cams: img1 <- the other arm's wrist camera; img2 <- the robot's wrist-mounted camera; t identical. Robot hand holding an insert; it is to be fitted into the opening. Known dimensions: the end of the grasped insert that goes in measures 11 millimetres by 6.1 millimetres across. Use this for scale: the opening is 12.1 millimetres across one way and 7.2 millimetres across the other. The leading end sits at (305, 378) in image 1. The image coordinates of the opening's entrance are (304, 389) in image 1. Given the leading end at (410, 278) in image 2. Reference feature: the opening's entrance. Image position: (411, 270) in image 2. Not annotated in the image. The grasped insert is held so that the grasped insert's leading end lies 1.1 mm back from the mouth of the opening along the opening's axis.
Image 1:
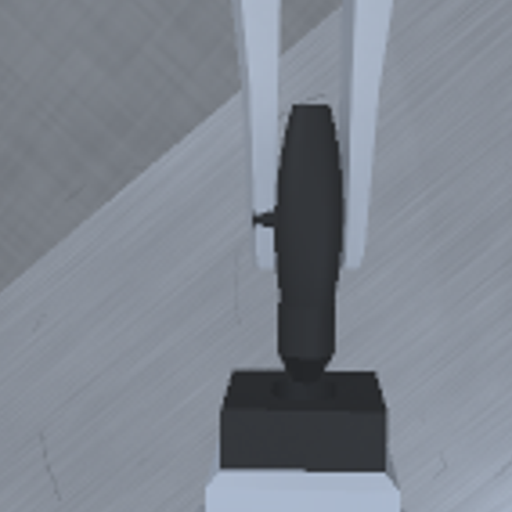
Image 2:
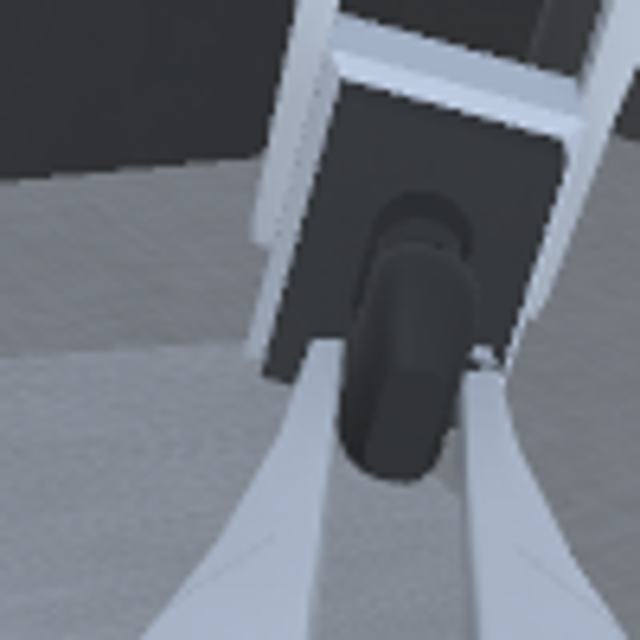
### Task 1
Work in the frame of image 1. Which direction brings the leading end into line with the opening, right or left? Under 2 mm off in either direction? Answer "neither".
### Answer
neither

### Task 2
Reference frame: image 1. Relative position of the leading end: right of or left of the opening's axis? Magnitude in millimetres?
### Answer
0.1 mm right

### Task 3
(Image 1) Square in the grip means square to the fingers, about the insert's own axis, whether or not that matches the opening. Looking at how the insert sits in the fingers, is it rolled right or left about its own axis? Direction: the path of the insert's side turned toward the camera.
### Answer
Left
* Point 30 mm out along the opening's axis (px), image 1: (310, 103)
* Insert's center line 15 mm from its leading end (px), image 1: (308, 239)
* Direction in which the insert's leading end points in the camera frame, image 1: [-0.03, 0.96, 0.27]
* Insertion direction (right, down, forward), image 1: [-0.03, 0.96, 0.27]
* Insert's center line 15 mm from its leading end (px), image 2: (408, 348)
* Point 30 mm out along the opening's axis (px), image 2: (408, 420)
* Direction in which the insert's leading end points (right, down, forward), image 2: [0.02, -0.32, 0.95]
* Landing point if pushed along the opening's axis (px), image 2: (410, 273)
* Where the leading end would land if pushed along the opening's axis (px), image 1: (305, 388)
